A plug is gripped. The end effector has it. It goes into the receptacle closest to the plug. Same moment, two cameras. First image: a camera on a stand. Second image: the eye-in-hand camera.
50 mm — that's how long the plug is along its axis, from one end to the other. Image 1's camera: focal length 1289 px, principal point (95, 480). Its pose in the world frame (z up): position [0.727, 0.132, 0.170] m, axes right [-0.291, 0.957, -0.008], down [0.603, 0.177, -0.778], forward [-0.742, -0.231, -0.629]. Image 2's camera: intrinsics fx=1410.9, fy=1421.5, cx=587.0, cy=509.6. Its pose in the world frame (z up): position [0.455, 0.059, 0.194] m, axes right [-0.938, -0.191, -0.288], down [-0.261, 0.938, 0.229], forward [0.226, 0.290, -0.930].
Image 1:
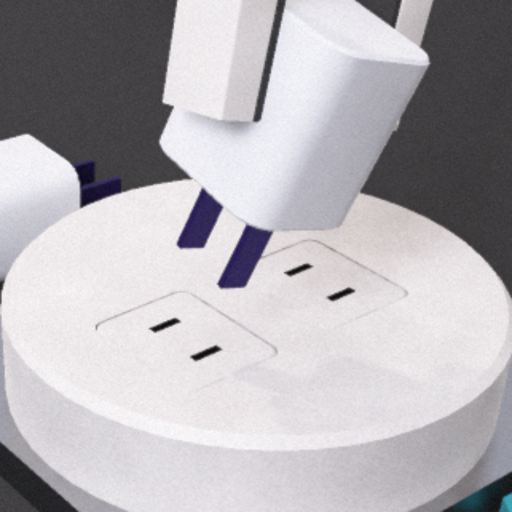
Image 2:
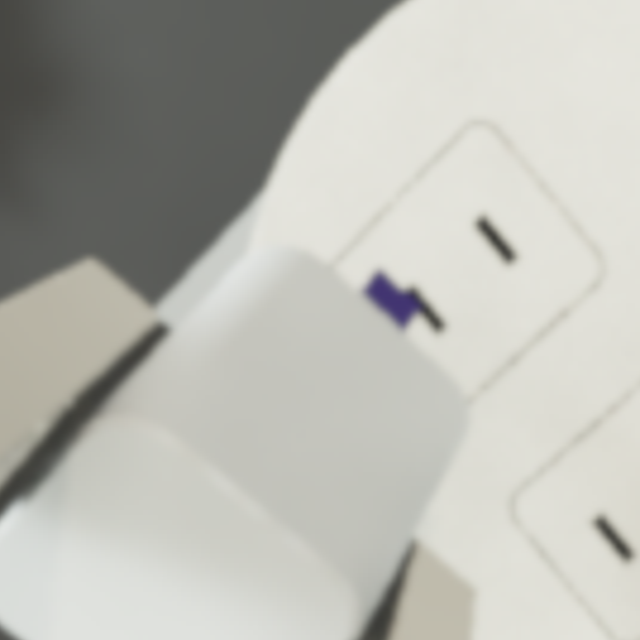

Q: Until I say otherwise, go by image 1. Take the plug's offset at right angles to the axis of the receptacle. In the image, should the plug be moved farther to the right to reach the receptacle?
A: No
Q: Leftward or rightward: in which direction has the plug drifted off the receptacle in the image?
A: Rightward
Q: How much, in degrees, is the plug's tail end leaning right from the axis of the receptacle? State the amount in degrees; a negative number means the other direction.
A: 21
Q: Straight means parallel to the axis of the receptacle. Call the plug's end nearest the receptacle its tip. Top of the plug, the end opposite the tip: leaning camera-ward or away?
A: Away
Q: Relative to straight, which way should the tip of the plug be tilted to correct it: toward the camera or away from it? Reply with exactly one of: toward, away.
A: away
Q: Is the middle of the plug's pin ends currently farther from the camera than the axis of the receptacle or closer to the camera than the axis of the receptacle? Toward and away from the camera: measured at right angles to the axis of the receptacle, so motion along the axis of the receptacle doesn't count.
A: Closer
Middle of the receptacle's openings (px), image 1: (185, 338)
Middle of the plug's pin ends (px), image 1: (209, 267)
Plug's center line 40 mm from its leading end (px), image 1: (306, 68)
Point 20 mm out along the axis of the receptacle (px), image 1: (189, 248)
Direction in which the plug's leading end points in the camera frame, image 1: [-0.36, 0.74, 0.57]
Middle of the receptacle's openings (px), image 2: (460, 275)
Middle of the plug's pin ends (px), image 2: (364, 323)
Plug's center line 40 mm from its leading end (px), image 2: (209, 534)
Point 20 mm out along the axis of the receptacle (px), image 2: (391, 289)
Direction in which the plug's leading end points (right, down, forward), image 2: [0.22, -0.57, 0.79]
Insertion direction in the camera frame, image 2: [0.29, -0.23, 0.93]
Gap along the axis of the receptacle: 18.5 mm
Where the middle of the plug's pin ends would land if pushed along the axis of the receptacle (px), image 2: (429, 307)
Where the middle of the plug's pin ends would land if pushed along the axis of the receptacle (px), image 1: (205, 351)
